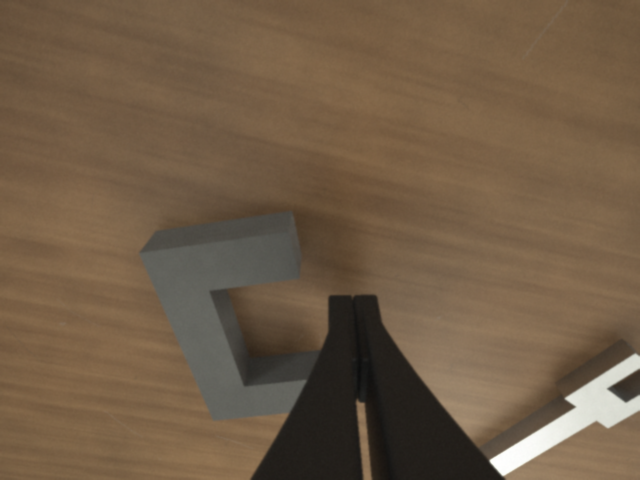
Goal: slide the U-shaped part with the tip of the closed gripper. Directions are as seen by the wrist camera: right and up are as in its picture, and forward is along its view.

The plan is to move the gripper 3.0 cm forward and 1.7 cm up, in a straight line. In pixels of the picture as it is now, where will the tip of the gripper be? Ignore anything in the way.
[347, 263]

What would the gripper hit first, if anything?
The table
